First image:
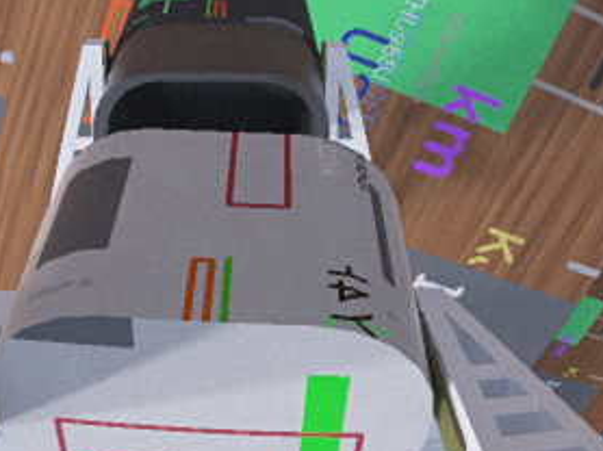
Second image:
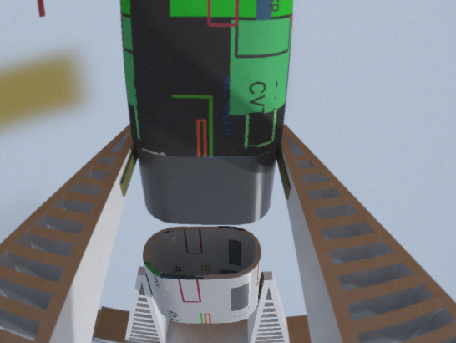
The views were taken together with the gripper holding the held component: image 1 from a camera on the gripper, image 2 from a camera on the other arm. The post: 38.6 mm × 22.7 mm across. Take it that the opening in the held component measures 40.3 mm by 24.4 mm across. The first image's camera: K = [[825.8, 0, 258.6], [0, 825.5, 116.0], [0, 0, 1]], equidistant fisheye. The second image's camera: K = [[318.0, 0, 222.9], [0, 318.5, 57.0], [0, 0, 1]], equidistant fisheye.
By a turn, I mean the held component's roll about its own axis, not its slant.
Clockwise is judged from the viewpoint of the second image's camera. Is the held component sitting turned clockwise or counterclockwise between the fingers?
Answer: Counterclockwise
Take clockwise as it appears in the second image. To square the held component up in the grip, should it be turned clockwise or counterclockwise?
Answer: Clockwise
